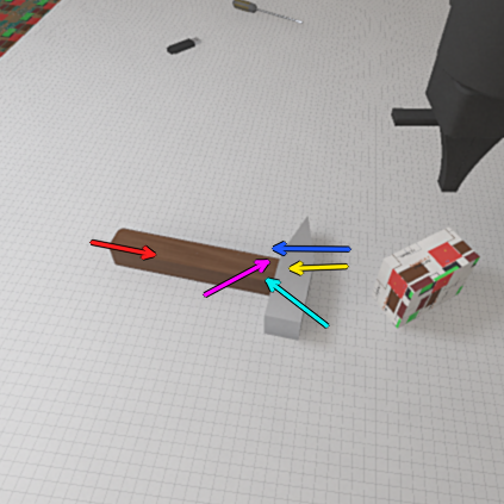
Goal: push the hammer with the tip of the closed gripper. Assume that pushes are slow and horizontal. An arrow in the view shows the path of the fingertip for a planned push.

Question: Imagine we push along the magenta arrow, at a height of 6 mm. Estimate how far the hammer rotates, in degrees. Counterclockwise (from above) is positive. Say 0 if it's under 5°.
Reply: -47

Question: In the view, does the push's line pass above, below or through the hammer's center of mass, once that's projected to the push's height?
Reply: Above it

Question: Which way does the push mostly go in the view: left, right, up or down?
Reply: right

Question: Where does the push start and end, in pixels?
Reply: From (205, 294) to (267, 261)
